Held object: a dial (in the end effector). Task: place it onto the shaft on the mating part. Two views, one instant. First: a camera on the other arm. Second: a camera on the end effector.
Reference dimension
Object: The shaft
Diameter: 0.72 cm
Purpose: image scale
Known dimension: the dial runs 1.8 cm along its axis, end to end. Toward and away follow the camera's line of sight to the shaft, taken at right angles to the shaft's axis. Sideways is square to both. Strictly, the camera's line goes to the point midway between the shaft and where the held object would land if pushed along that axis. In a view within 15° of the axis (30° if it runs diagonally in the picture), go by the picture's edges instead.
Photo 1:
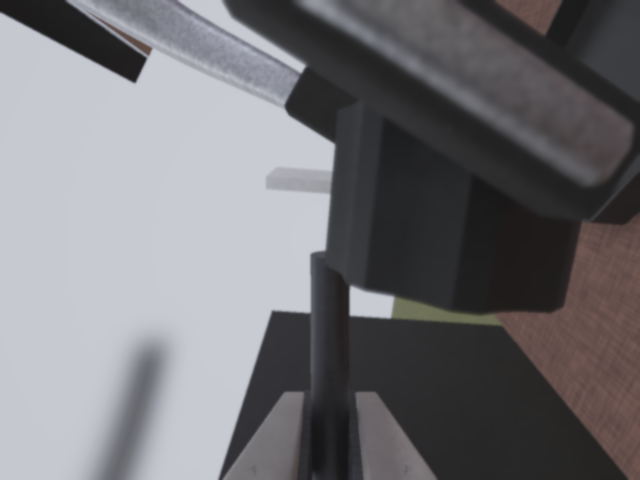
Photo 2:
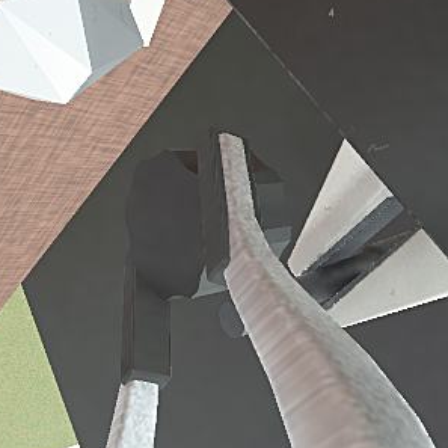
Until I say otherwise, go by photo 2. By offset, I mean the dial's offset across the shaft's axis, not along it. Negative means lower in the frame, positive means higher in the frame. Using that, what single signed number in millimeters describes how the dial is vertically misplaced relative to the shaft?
+18.4 mm
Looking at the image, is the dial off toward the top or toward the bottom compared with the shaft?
It's off toward the top of the image.
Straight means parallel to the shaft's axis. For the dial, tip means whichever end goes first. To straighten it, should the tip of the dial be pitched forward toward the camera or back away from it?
The tip should be pitched back away from the camera.
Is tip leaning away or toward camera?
toward
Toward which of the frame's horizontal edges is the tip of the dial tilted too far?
Toward the bottom edge
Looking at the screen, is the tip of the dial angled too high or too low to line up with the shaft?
Too low
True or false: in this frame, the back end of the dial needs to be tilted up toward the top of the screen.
False
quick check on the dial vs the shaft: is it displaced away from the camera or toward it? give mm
toward the camera, 13.1 mm
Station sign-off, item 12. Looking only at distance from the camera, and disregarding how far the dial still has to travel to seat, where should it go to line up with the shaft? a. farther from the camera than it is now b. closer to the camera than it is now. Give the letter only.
a
